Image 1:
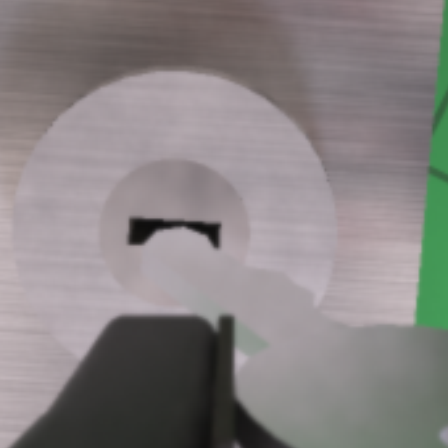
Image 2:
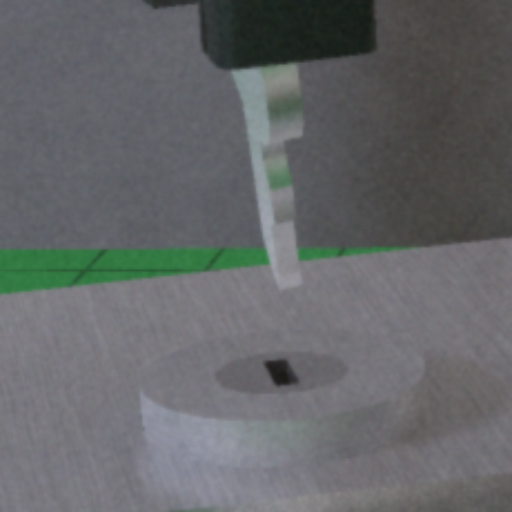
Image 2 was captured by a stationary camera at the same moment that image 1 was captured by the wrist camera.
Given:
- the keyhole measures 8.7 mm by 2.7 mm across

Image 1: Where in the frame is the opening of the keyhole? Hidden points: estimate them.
(174, 233)

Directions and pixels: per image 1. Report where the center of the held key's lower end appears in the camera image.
(170, 241)

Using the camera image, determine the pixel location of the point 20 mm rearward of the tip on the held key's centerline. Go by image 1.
(283, 324)

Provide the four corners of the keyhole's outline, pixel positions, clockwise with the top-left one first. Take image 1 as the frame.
(129, 217), (221, 223), (219, 250), (127, 244)

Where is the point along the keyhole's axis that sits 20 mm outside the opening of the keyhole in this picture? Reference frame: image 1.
(165, 282)

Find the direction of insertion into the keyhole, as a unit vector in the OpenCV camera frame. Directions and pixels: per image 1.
[0.00, -0.20, 0.98]

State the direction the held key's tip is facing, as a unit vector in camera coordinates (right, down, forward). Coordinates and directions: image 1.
[-0.48, -0.33, 0.82]

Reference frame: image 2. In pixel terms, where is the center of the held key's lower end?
(287, 279)

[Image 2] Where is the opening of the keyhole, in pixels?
(281, 372)

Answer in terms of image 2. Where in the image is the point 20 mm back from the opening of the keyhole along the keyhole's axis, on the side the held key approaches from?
(267, 195)

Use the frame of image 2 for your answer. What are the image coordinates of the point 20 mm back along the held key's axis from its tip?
(268, 147)

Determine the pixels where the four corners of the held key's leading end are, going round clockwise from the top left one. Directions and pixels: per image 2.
(273, 274), (294, 268), (301, 284), (279, 290)

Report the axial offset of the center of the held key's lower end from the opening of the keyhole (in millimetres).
10

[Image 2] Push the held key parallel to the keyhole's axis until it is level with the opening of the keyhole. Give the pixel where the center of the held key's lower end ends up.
(294, 371)

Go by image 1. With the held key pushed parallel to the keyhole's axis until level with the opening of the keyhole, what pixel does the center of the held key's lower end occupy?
(174, 218)

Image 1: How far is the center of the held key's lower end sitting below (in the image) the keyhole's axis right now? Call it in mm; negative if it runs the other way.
-1

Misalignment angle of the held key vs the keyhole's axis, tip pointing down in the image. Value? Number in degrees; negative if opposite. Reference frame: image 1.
-8.8

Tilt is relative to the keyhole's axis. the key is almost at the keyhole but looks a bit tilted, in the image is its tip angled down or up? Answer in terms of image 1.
its tip is angled up.

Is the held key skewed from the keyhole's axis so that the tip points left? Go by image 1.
Yes

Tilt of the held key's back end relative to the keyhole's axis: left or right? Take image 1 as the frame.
Right
